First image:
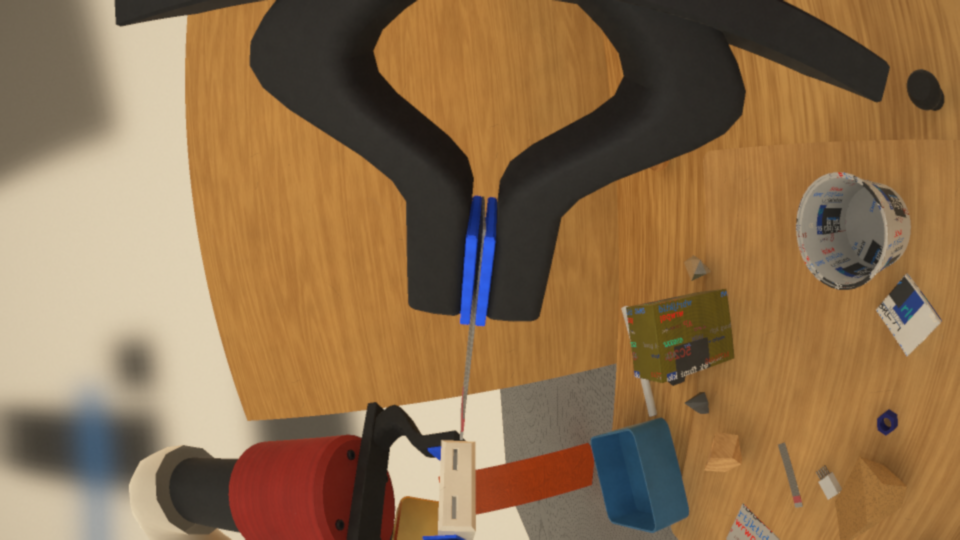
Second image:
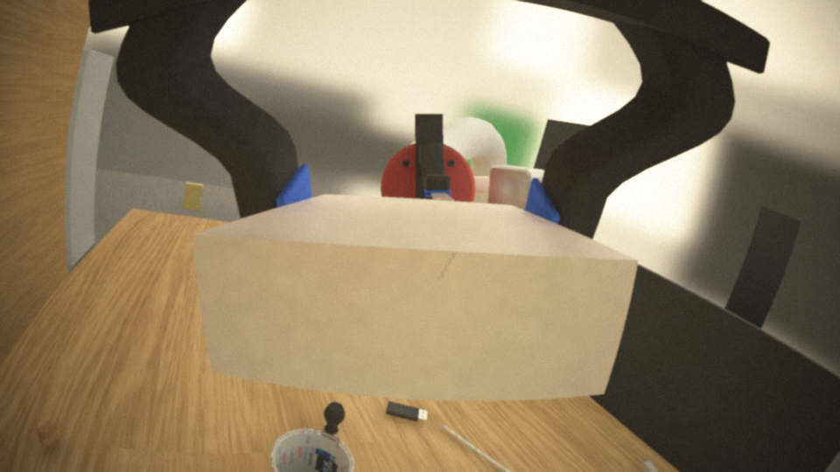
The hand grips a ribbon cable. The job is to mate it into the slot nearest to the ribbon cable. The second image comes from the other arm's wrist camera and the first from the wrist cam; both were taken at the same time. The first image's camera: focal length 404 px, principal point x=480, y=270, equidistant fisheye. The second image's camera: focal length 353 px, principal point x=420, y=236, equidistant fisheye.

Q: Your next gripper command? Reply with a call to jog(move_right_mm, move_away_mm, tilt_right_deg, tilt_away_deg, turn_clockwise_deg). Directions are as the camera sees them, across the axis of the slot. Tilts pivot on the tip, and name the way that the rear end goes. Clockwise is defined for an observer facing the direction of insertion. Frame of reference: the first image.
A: jog(0.0, 0.1, 0, 0, 0)
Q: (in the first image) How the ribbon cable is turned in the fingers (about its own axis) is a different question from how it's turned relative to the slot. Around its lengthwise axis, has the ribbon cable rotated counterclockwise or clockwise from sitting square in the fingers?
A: Counterclockwise
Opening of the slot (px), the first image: x=454, y=507
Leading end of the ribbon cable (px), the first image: x=461, y=424
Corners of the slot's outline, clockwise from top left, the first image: x=452, y=495, x=456, y=496, x=456, y=519, x=451, y=518
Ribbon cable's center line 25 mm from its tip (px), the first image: x=468, y=359
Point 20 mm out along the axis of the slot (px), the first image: x=455, y=491
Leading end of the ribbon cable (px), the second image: x=444, y=200
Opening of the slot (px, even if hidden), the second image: x=465, y=228
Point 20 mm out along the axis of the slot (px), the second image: x=456, y=216
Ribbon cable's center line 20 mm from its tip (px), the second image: x=441, y=196
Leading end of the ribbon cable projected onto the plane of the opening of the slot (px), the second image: x=466, y=228
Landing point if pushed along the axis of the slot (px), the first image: x=454, y=507
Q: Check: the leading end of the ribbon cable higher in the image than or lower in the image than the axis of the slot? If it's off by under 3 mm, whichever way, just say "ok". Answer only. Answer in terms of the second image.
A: ok
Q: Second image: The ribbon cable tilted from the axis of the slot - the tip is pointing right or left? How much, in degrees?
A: 0°
